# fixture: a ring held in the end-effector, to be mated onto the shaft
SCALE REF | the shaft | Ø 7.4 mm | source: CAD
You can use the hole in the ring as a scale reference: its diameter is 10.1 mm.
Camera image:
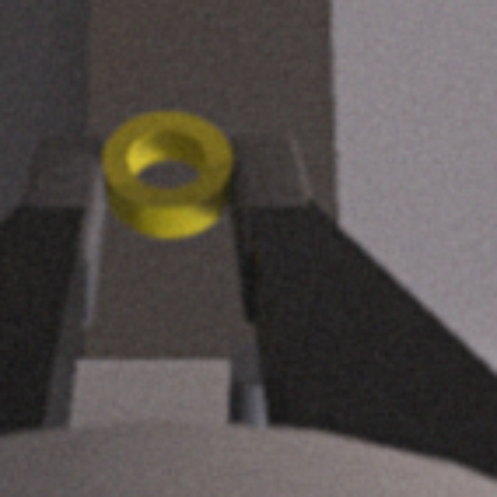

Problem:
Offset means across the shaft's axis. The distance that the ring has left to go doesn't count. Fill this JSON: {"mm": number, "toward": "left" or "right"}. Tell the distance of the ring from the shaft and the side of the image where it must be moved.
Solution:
{"mm": 12.1, "toward": "right"}

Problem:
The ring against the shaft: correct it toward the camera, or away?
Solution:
toward the camera

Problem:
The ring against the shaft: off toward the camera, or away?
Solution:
away

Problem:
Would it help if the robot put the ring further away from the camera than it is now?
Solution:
No
